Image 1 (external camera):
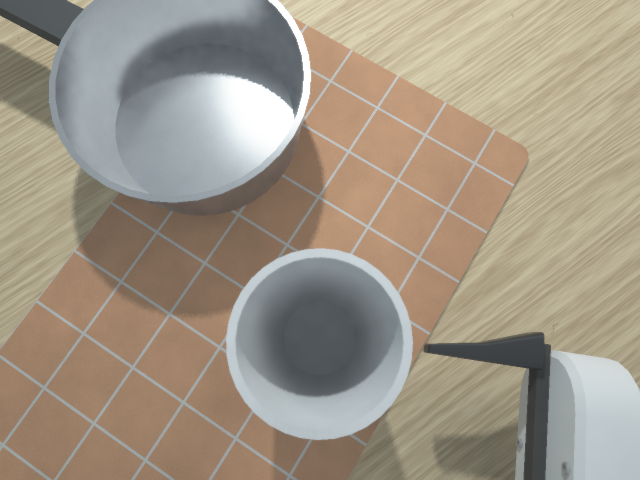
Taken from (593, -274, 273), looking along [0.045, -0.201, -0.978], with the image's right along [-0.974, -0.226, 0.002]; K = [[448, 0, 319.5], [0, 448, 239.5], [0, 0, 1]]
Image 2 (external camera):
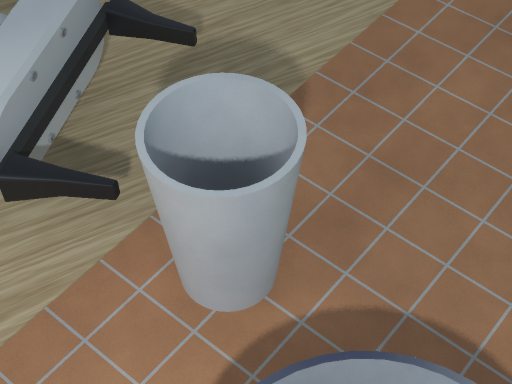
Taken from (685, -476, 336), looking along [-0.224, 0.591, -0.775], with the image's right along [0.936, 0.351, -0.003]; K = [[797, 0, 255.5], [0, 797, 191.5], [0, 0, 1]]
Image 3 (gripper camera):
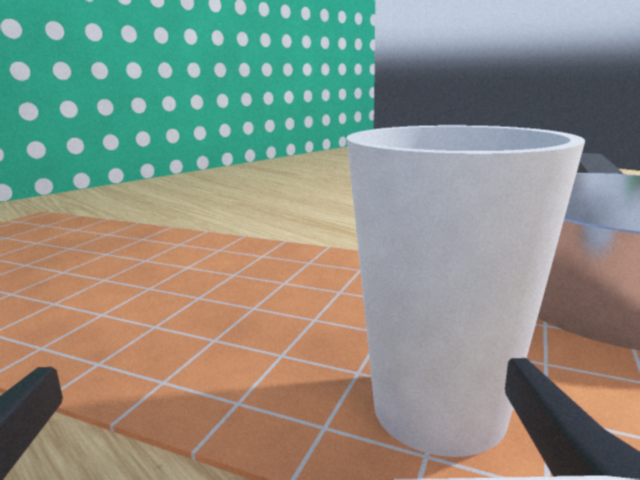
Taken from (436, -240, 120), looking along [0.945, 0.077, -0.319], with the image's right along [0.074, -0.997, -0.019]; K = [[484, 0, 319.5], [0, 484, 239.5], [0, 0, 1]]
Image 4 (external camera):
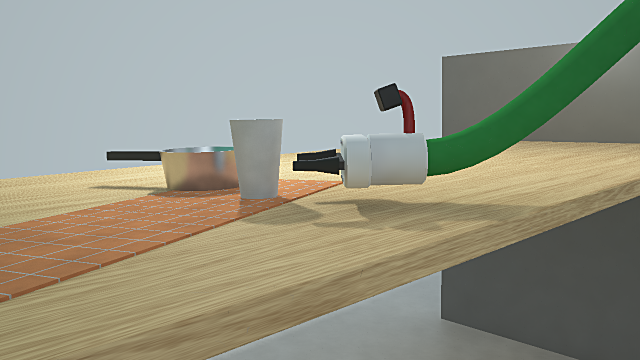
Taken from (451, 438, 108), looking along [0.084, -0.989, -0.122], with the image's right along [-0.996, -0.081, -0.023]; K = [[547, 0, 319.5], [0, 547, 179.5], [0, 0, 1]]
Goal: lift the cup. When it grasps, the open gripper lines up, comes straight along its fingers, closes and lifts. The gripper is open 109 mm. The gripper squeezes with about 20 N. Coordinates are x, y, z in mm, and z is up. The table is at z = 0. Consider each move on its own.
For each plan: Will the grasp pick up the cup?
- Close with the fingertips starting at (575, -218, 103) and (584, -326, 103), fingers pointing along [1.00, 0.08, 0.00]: Yes
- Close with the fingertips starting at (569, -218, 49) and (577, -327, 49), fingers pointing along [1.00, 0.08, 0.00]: No
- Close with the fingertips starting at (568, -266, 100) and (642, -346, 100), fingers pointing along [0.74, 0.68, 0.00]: No
